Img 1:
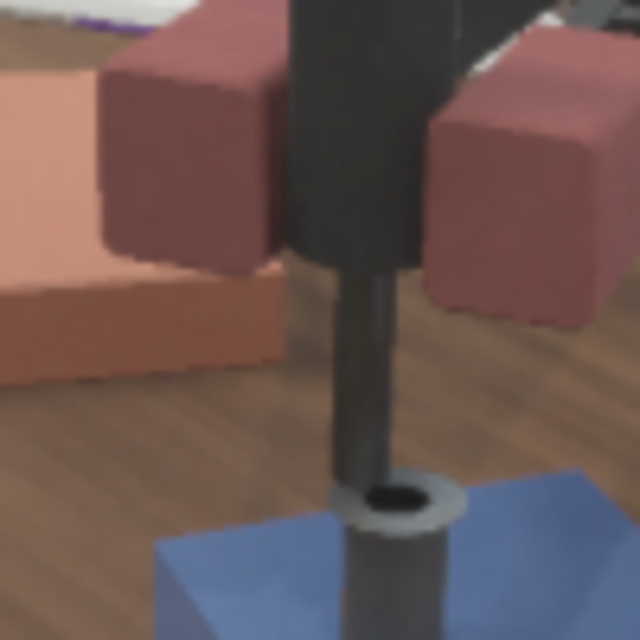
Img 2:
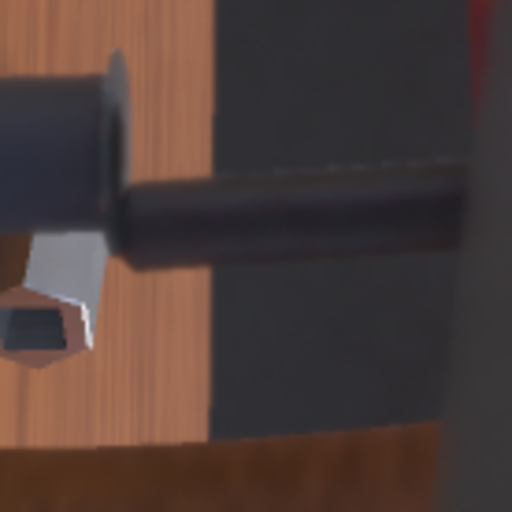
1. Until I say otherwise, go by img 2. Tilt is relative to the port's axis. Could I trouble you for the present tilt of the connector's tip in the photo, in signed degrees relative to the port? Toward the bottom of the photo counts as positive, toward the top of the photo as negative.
+2.4°
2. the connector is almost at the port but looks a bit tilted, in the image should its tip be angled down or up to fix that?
its tip should be angled up.
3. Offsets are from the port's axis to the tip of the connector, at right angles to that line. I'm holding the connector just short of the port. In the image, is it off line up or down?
down
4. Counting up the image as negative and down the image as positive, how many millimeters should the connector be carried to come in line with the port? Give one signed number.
-3 mm
